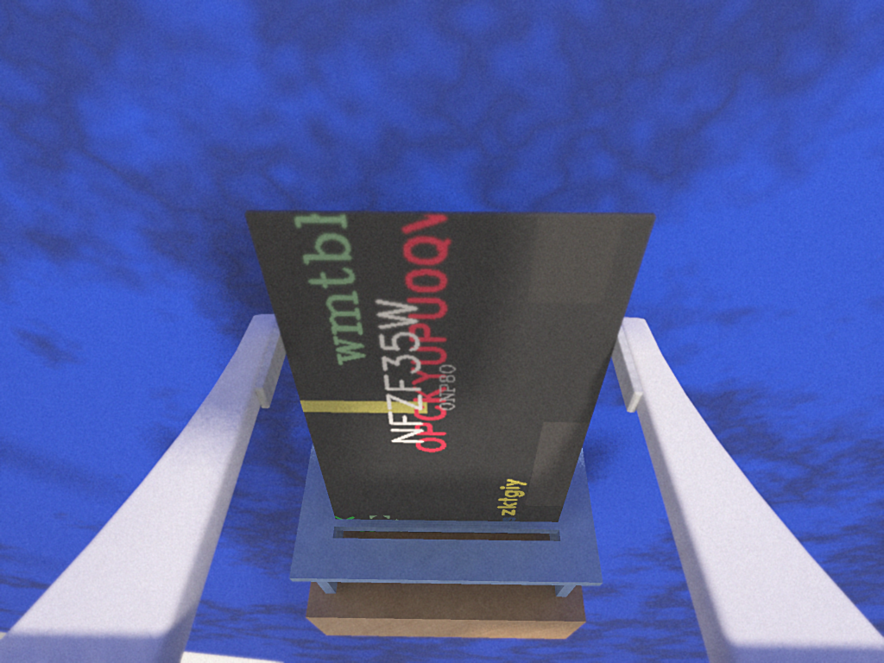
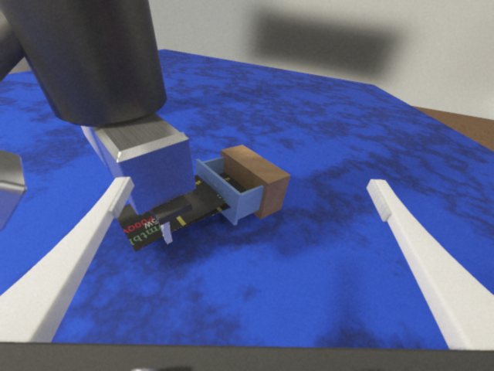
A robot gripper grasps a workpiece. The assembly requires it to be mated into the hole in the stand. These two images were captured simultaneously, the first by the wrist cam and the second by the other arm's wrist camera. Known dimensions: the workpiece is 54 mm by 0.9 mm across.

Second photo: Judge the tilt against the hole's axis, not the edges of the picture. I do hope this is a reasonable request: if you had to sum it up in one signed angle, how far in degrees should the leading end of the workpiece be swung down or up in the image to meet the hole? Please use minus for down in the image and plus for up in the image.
-6°
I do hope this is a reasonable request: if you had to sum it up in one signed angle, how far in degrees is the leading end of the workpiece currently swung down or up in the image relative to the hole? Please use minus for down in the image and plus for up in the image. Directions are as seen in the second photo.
+6°
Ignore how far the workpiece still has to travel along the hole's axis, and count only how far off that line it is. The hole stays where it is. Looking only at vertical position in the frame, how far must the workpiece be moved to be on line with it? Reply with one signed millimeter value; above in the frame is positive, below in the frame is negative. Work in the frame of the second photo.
+1.7 mm
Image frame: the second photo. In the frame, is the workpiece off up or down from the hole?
down
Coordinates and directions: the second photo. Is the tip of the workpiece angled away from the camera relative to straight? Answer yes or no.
no
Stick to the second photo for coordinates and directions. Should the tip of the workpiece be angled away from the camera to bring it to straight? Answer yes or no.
yes
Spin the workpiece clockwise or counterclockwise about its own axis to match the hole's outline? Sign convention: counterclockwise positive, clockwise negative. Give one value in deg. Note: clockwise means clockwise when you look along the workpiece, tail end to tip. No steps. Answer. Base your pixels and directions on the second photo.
0
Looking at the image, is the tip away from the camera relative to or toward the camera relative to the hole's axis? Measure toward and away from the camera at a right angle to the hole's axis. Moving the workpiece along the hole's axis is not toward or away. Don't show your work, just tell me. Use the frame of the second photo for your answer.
away
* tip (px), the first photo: [446, 519]
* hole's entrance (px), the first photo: [446, 533]
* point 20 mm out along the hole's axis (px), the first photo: [446, 506]
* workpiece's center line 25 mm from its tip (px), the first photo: [447, 463]
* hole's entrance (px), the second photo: [214, 184]
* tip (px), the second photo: [211, 187]
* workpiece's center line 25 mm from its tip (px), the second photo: [189, 198]
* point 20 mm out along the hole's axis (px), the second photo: [197, 190]
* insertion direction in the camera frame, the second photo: [0.75, -0.28, 0.60]
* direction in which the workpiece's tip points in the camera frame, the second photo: [0.76, -0.40, 0.51]
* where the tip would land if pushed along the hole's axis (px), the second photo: [214, 186]
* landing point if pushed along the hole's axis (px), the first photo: [446, 524]
